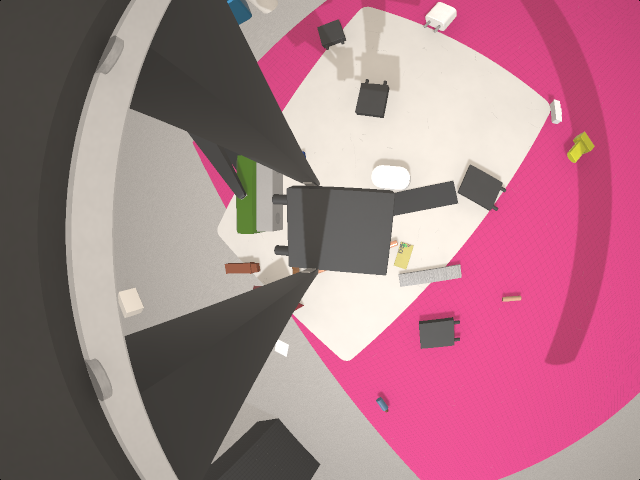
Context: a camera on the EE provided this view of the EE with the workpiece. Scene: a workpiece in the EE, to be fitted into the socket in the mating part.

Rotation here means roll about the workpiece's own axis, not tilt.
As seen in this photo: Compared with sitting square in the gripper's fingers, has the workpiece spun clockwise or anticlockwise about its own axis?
anticlockwise
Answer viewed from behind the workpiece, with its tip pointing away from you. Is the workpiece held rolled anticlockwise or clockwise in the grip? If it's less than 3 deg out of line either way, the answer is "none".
anticlockwise
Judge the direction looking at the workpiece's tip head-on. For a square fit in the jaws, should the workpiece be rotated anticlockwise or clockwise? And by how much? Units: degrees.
17 deg anticlockwise
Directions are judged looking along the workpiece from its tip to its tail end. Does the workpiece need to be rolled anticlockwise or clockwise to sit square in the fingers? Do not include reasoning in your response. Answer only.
anticlockwise
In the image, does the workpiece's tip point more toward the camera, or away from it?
away
